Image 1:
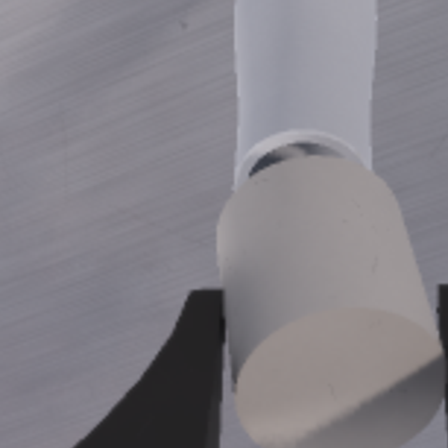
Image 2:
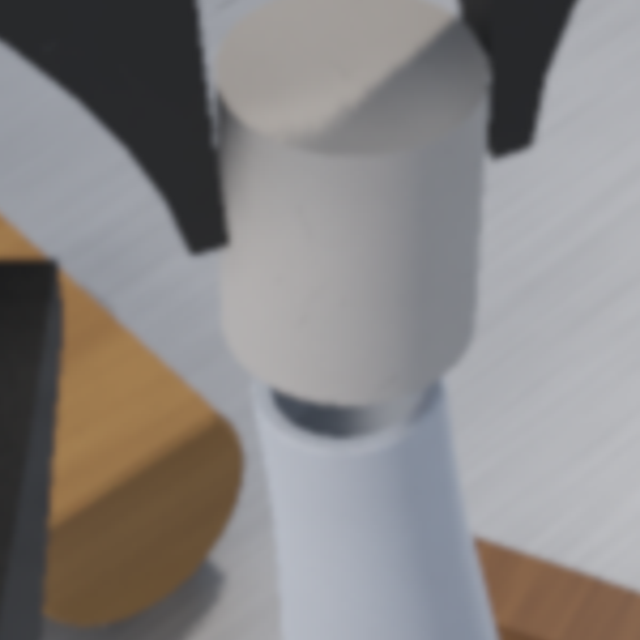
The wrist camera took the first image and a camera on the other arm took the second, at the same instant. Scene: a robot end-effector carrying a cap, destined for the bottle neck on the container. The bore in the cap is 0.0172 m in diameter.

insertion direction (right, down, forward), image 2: [0.08, 0.68, 0.73]

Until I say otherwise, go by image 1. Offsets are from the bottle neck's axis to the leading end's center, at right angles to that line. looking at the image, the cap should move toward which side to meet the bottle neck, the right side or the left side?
the left side

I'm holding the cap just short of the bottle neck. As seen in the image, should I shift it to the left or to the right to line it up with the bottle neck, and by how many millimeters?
To the left, 0.7 mm
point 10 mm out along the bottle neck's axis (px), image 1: (303, 243)
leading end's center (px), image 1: (309, 232)

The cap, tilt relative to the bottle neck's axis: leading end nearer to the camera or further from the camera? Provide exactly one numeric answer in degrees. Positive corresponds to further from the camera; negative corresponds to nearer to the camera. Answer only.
1
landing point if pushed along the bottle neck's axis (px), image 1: (309, 193)

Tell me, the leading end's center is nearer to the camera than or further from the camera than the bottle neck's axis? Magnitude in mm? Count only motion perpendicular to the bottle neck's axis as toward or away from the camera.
0.4 mm further

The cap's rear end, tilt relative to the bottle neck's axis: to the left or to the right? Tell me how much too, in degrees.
7° right

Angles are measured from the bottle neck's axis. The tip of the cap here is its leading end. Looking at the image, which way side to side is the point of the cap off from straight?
Left
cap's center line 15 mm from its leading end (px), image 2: (350, 176)
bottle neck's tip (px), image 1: (303, 190)
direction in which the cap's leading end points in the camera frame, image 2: [-0.03, 0.72, 0.69]
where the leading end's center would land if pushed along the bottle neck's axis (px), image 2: (358, 380)
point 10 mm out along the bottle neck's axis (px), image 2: (335, 295)
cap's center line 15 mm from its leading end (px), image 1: (327, 319)
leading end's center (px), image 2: (348, 317)
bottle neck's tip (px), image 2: (348, 379)

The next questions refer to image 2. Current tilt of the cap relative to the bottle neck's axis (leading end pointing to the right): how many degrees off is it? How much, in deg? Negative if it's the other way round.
-7

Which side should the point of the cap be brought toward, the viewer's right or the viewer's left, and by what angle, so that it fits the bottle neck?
The viewer's right, 7°
